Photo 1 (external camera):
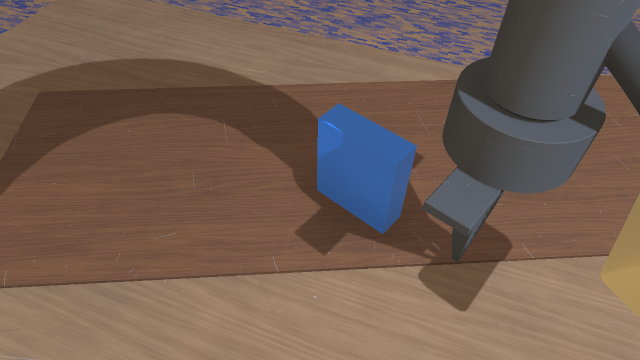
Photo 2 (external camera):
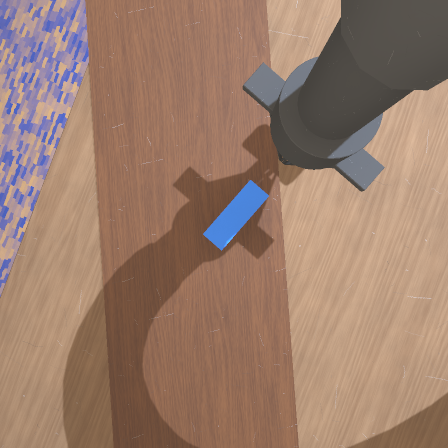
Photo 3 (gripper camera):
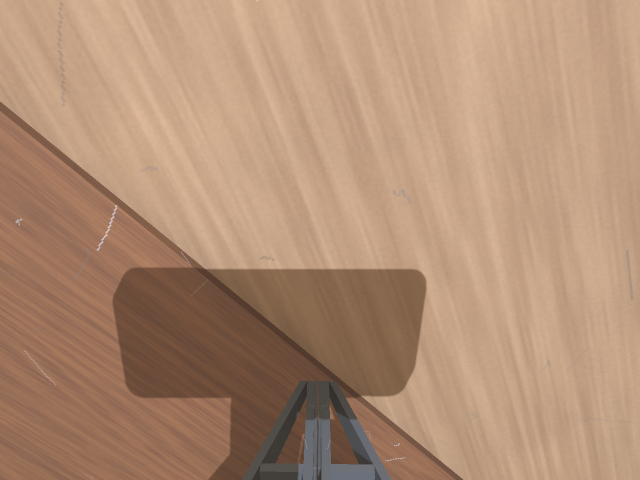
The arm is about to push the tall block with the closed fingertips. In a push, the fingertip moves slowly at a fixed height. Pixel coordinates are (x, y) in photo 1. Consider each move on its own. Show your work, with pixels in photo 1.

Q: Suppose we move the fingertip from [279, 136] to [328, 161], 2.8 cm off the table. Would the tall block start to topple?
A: Center of mass: [361, 170]
The push is 2.8 cm up, and the edge of the base is 3.1 cm past the center of mass.
Tipping takes table friction over about 1.1, and most tables have less.
Answer: No

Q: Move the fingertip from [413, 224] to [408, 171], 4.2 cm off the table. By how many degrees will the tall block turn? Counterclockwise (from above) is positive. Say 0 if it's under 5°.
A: Center of mass: [361, 170]
Looking along the push, its line passes 3.0 cm right of the center of mass.
Pushing on the right turns it counterclockwise.
Answer: 11
